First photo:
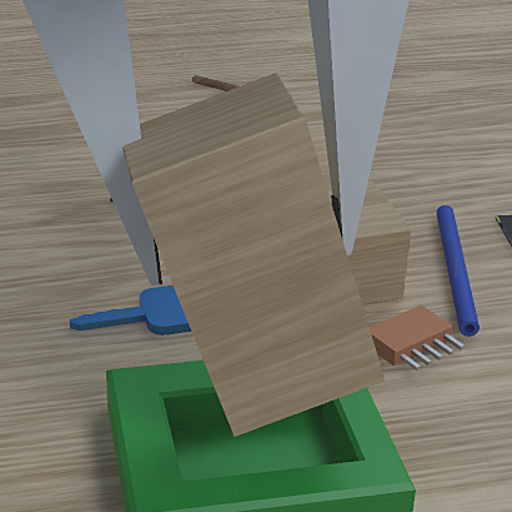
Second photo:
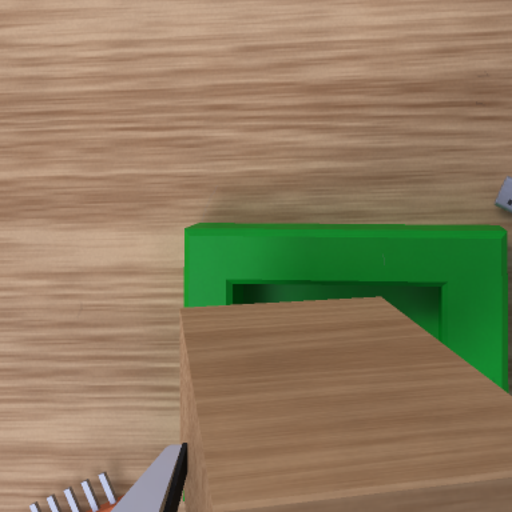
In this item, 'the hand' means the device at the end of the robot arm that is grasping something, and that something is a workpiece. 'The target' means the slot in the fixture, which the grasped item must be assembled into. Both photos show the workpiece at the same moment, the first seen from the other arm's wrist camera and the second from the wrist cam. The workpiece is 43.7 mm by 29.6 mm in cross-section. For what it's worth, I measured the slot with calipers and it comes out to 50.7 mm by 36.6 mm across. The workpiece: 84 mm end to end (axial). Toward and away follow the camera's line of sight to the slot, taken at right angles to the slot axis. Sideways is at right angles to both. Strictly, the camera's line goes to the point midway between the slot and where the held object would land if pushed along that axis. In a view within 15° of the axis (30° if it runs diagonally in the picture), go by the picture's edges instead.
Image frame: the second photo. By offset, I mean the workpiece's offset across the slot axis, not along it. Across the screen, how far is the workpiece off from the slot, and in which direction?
10.5 mm to the left
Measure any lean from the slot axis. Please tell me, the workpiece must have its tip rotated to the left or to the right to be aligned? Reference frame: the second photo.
To the right.
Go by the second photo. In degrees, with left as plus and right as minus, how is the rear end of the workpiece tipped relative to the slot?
-17.8°
